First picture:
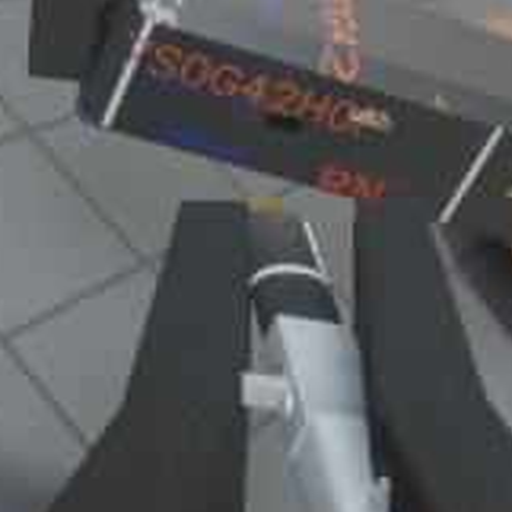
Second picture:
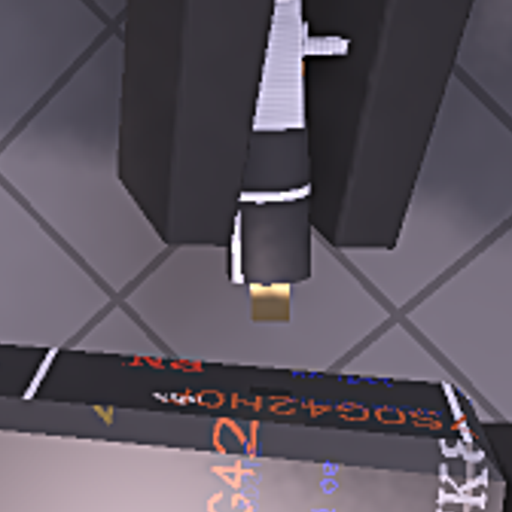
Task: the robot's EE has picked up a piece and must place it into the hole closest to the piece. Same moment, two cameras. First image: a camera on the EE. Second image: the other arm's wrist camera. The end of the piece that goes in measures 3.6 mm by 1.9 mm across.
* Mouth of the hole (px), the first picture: x=282, y=122
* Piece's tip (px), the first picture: x=263, y=202
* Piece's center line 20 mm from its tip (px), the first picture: x=306, y=341
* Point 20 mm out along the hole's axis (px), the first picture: x=293, y=265
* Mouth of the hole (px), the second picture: x=270, y=392
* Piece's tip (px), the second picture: x=271, y=317
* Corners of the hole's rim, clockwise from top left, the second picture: x=249, y=386, x=290, y=389, x=291, y=398, x=248, y=394
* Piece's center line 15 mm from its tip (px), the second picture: x=265, y=173
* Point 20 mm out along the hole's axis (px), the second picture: x=285, y=183
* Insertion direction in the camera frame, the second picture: [-0.03, 0.97, 0.24]
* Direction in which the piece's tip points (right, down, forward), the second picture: [0.10, 0.93, 0.35]
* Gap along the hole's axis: 5.3 mm
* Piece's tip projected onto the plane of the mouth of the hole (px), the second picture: x=267, y=368
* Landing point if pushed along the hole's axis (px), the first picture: x=262, y=168
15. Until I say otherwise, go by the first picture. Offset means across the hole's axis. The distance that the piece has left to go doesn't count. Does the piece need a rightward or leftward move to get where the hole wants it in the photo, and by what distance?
Rightward, 2.4 mm
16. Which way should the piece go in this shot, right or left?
It should go right.
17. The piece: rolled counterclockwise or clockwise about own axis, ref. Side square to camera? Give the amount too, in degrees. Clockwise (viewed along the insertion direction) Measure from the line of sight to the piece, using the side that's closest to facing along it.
Clockwise, 35 degrees
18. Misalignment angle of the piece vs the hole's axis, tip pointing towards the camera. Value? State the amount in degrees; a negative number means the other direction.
-5
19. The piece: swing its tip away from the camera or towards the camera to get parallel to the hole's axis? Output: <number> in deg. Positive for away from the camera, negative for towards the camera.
-5
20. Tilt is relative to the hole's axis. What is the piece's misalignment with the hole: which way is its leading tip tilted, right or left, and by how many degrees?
Left, 9 degrees
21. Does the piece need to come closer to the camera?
Yes.
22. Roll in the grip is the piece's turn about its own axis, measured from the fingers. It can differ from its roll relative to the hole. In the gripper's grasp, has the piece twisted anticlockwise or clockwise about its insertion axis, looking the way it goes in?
Clockwise
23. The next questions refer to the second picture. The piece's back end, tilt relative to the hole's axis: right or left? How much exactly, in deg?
Left, 6 degrees
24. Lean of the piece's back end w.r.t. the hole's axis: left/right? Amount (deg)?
Left, 6 degrees
